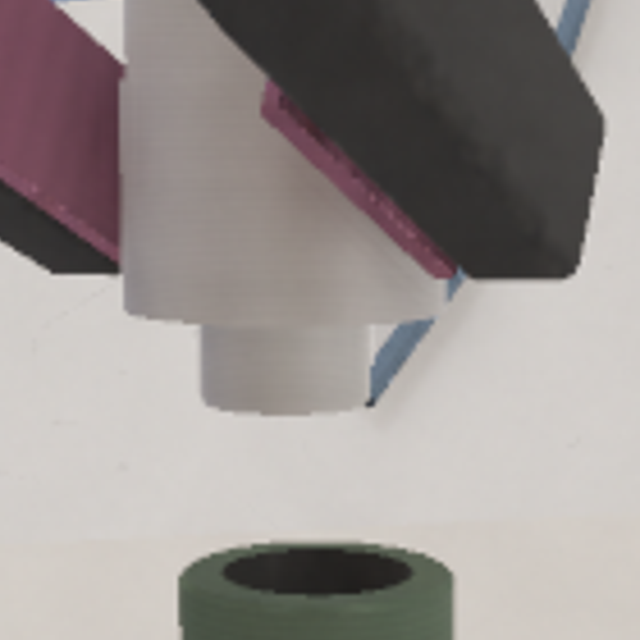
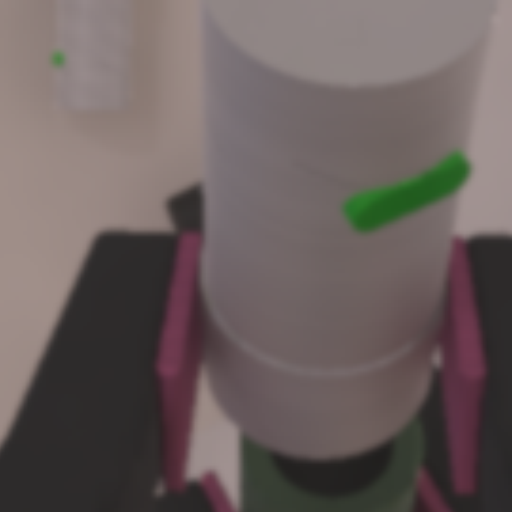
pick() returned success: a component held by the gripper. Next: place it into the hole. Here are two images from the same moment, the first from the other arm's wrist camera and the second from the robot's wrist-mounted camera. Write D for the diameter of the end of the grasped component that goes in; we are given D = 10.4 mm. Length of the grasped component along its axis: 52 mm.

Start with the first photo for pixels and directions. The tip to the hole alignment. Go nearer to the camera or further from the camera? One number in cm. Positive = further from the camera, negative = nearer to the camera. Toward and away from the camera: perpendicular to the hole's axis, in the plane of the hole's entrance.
-0.1

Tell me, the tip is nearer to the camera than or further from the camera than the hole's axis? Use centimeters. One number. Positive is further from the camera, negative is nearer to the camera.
0.1

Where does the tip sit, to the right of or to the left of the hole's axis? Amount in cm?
Left, 0.2 cm

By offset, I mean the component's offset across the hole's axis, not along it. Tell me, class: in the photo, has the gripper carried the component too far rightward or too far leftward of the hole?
It has carried it too far leftward.
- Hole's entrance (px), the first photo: (317, 571)
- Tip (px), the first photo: (285, 402)
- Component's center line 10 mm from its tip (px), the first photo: (285, 236)
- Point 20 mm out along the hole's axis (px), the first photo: (318, 245)
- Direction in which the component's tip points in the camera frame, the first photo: [-0.01, 0.97, 0.23]
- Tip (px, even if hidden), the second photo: (314, 387)
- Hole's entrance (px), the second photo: (331, 438)
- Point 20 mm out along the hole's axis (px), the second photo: (343, 325)
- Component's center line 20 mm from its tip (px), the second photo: (325, 259)
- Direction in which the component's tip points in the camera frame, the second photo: [-0.05, 0.62, 0.78]
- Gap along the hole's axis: 1.0 cm
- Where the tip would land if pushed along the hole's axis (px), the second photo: (310, 443)
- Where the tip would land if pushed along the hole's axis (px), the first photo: (285, 569)
